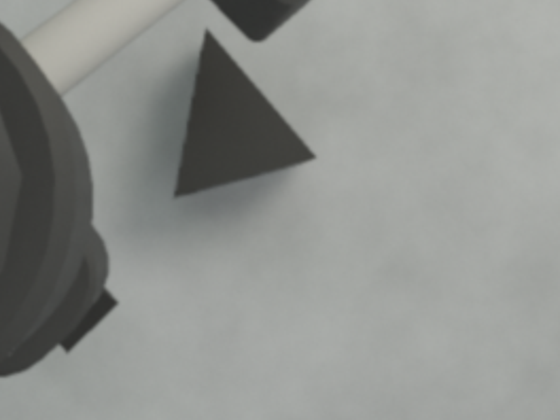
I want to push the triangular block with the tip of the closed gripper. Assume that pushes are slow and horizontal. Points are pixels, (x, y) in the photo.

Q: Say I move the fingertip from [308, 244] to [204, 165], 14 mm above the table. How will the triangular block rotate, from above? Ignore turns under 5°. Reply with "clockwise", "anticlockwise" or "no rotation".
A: clockwise
